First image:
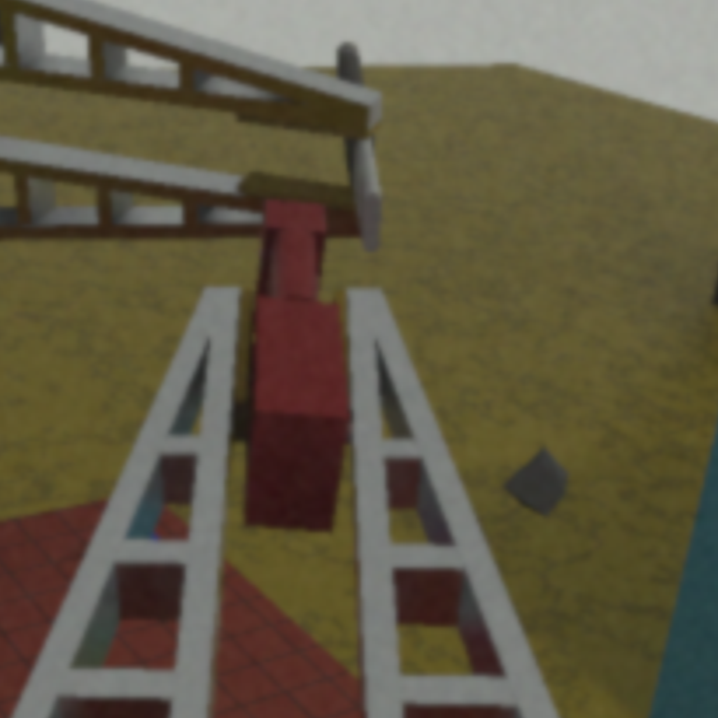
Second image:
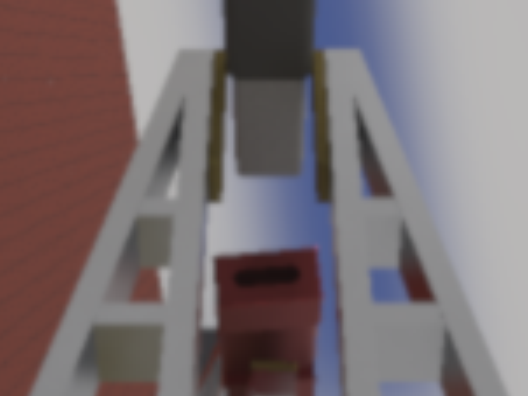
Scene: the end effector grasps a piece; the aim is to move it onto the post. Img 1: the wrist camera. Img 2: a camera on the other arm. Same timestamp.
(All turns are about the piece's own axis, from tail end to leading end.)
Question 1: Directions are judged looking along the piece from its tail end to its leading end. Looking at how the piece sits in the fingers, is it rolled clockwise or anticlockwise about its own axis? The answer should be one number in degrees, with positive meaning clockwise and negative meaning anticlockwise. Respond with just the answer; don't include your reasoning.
5
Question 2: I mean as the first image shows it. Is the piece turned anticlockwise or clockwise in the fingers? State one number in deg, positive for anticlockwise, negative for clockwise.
-5
